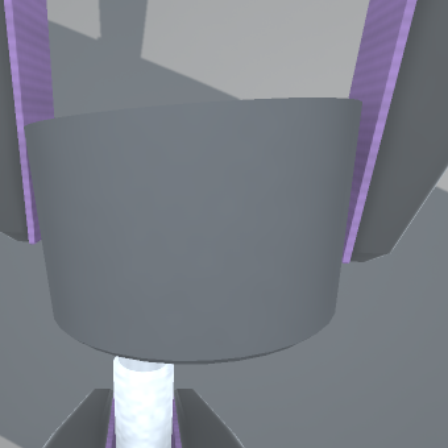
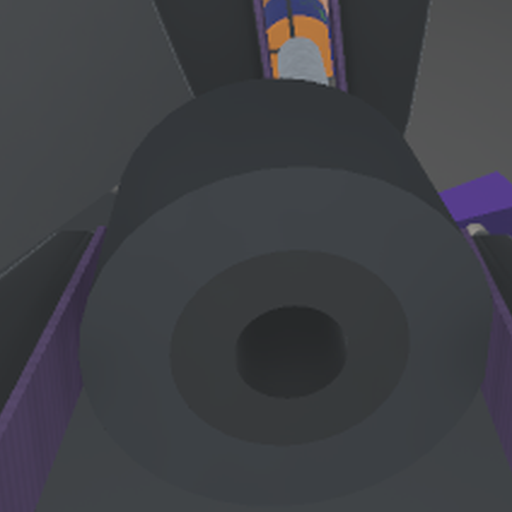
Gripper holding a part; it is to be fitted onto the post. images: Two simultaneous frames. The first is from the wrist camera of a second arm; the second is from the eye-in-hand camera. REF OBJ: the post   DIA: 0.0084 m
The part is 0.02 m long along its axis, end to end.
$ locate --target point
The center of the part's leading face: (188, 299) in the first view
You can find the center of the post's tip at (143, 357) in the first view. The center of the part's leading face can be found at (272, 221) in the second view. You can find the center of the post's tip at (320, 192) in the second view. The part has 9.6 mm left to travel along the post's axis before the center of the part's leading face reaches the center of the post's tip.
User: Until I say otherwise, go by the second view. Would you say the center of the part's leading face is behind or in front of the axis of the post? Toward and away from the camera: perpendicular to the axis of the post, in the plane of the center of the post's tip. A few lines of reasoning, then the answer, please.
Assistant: The second view: leading end at (272, 221), post at (320, 192)
The first view: leading end at (188, 299), post at (143, 357)
Let g be the gap along the axis, d the offset away from the second view's camera, and s the offset to the right in the second view
s ≈ -5.5 mm
In the second view it looks 2.2 mm out along the axis: 0.45 g + 0.89 d + 0.06 s = 2.2
In the first view it looks 7.0 mm out along the axis: 0.85 g + 0.53 d + 0.02 s = 7.0
Solving: g = 9.6 mm, d = -2.0 mm
=> in front

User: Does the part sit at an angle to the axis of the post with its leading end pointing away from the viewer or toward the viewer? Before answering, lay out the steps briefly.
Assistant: If it were straight, the part would be seen about 29° from end-on
It's seen about 31° from end-on
Its tail end leans 31 - 29 = 2° away from the viewer, so its leading end points toward the viewer
=> toward

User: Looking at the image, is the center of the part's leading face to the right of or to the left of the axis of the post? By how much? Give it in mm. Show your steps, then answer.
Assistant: Leading end at (272, 221), post at (320, 192)
Gap along the axis ≈ 9.6 mm
Pushed straight on, it lands at (272, 181)
Its miss has a component of 47.4 px to the left
Scale that way ≈ 8.6 px/mm
Offset = 47.4 / 8.6 = 5.5 mm
=> left, 5.5 mm

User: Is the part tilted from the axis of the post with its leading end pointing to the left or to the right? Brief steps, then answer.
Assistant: Leading end at (272, 221)
10 mm back along its center line: (280, 278)
If it were straight, that would be at (273, 275)
The difference has a component of 6.9 px to the right
At about 11.1 px/mm, that's 6.9 / 11.1 = 0.6 mm
Its tail end leans asin(0.6 / 10) = 3° that way, so its leading end points to the left
=> left

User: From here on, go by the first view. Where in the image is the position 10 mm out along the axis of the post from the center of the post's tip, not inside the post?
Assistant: (143, 289)

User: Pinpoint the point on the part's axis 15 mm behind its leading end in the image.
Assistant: (185, 169)

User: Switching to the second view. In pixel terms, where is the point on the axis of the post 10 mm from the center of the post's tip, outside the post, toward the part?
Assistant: (327, 235)

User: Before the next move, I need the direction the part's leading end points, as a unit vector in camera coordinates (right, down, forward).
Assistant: [-0.08, -0.35, 0.93]

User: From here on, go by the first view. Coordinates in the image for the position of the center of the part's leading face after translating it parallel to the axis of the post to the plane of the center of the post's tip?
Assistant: (184, 366)

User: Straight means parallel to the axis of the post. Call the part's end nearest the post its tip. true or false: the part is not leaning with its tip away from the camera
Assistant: true

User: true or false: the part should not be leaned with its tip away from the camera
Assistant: false

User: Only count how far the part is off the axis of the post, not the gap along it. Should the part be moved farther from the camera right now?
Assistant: Yes

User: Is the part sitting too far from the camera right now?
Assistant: No
